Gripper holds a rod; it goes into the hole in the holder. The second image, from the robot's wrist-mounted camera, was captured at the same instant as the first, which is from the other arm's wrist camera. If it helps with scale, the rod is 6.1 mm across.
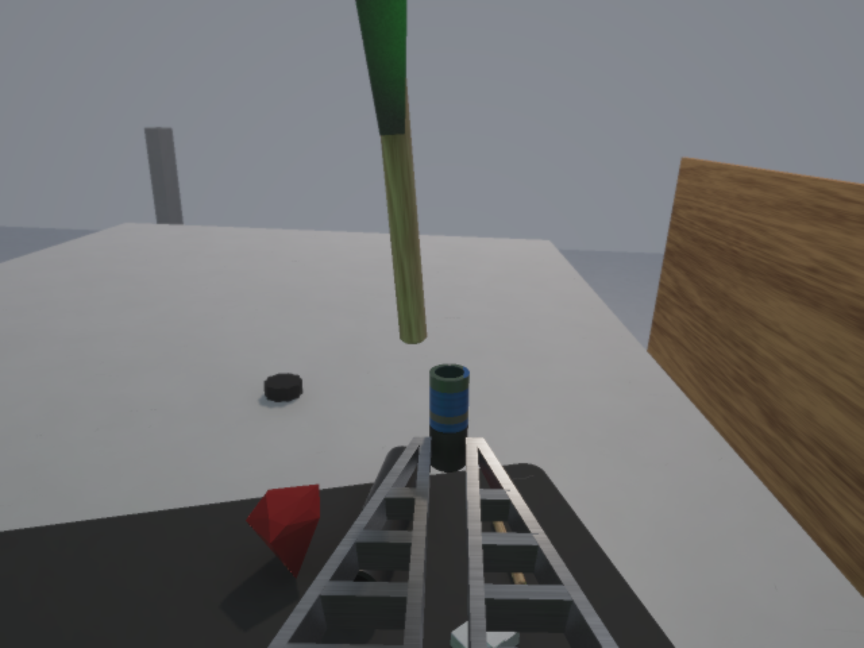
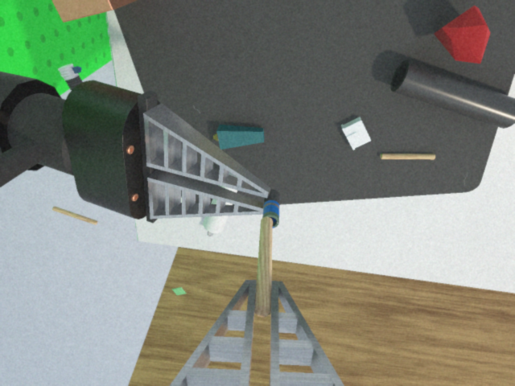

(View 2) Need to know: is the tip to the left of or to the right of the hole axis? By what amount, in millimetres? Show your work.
Tip at [266, 220], hole at [270, 222]
Gap along the axis ≈ 8.9 mm
Pushed straight in, it lands at [267, 209]
Its miss has a component of 4.0 px to the left
Scale that way ≈ 1.85 px/mm
Offset = 4.0 / 1.85 = 2.2 mm
Answer: Left, 2.2 mm

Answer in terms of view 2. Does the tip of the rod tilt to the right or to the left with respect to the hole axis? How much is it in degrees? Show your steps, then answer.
Tip at [266, 220]
50 mm back along its center line: [263, 298]
If it were straight, that would be at [260, 304]
The difference has a component of 2.6 px to the right
At about 2.59 px/mm, that's 2.6 / 2.59 = 1.0 mm
Its back end leans asin(1.0 / 50) = 1° that way, so its tip points to the left
Answer: Left, 1 deg

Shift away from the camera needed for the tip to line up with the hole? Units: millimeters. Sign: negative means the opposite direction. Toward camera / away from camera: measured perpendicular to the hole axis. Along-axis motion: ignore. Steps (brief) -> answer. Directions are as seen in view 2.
View 2: tip at [266, 220], hole at [270, 222]
View 1: tip at [413, 340], hole at [449, 371]
Let g be the gap along the axis, d the offset away from view 2's camera, and s the offset to the right in view 2
s ≈ -2.2 mm
In view 2 it looks -0.5 mm out along the axis: 0.65 g + 0.76 d + 0.01 s = -0.5
In view 1 it looks 6.8 mm out along the axis: 0.91 g + 0.05 d + 0.42 s = 6.8
Solving: g = 8.9 mm, d = -8.3 mm
Answer: 8.3

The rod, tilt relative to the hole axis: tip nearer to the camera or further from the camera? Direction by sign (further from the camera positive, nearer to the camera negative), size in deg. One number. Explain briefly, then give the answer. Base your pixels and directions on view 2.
If it were straight, the rod would be seen about 41° from end-on
It's seen about 36° from end-on
Its back end leans 41 - 36 = 5° nearer to the camera, so its tip points further from the camera
Answer: 5
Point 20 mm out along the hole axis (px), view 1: [450, 289]
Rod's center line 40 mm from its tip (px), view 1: [397, 154]
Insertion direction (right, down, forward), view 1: [-0.01, 0.94, 0.34]
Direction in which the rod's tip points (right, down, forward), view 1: [0.06, 0.94, 0.33]
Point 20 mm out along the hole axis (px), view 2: [269, 248]
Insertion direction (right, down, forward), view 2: [0.05, -0.58, 0.81]
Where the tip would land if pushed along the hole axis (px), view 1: [414, 376]

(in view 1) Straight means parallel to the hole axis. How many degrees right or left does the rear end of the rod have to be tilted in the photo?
4° right.
